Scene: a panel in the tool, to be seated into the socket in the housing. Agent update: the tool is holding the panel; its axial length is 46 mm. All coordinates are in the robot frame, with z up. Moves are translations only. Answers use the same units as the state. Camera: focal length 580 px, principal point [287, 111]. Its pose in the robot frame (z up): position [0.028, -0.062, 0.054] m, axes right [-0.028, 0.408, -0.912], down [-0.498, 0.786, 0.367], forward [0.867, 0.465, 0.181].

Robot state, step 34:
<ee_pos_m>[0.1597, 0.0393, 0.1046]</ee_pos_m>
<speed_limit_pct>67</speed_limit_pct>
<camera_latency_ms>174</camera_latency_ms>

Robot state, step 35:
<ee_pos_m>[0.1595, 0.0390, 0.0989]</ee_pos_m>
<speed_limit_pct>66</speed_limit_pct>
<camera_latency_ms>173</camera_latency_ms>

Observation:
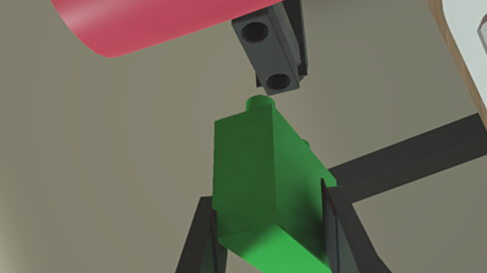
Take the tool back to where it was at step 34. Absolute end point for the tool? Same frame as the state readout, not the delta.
[0.1597, 0.0393, 0.1046]
